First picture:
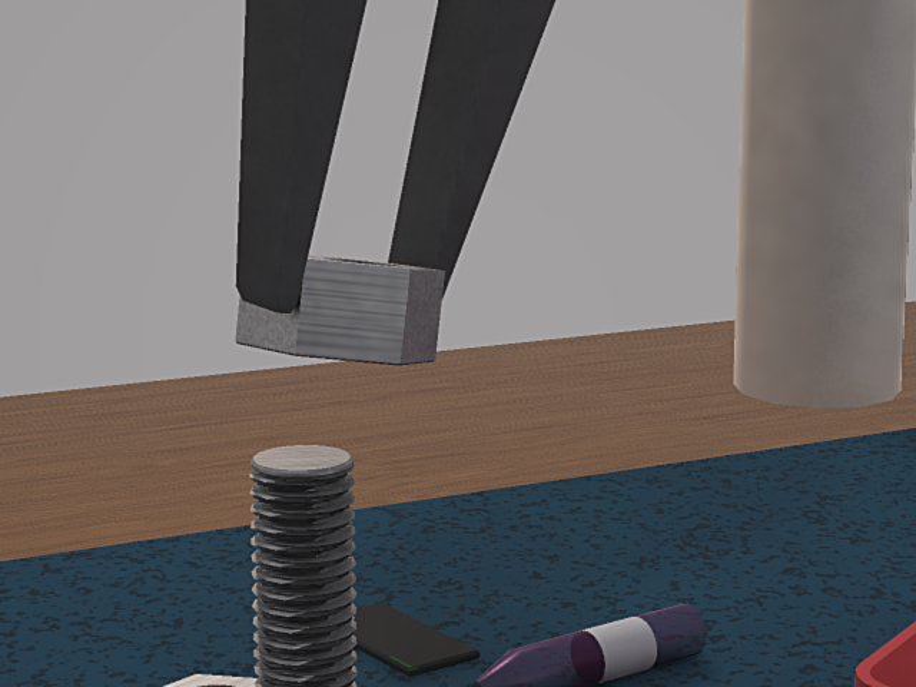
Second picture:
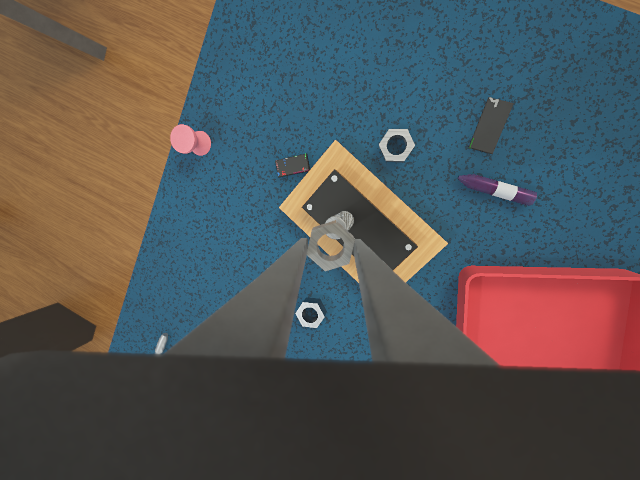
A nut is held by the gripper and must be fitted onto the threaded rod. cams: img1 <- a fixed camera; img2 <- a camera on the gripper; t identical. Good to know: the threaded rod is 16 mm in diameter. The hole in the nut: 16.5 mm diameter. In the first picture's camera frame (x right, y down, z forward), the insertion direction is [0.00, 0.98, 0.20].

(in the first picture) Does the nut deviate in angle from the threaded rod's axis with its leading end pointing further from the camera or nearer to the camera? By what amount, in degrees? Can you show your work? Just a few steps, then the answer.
If it were straight, the nut would be seen about 78° from end-on
It's seen about 86° from end-on
Its tail end leans 86 - 78 = 8° further from the camera, so its leading end points nearer to the camera
Answer: nearer, 8 deg
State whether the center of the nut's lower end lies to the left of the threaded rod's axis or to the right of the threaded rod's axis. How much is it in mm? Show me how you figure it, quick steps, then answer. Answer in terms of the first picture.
Leading end at (336, 353), threaded rod at (301, 457)
Gap along the axis ≈ 16.8 mm
Pushed straight on, it lands at (337, 464)
Its miss has a component of 35.8 px to the right
Scale that way ≈ 6.73 px/mm
Offset = 35.8 / 6.73 = 5.3 mm
Answer: right, 5.3 mm
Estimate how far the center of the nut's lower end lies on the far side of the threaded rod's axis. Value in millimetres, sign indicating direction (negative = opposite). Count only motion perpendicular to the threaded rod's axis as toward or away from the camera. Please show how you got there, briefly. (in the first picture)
Leading end at (336, 353), threaded rod at (301, 457)
Gap along the axis ≈ 16.8 mm
Pushed straight on, it lands at (337, 464)
Its miss has a component of 8.0 px nearer to the camera
Scale that way ≈ 1.75 px/mm
Offset = 8.0 / 1.75 = 4.6 mm
Answer: -4.6
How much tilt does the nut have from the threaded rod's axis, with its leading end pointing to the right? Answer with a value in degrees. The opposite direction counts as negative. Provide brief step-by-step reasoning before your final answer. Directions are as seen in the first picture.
Leading end at (336, 353)
10 mm back along its center line: (343, 285)
If it were straight, that would be at (335, 285)
The difference has a component of 8.2 px to the right
At about 6.89 px/mm, that's 8.2 / 6.89 = 1.2 mm
Its tail end leans asin(1.2 / 10) = 7° that way, so its leading end points to the left
Answer: -7
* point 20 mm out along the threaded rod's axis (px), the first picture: (299, 326)
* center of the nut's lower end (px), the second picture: (330, 242)
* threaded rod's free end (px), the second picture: (334, 228)
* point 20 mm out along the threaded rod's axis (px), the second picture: (329, 232)
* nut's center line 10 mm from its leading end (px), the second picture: (330, 246)
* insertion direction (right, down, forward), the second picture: [0.21, -0.17, 0.96]
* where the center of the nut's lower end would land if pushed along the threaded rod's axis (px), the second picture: (334, 238)
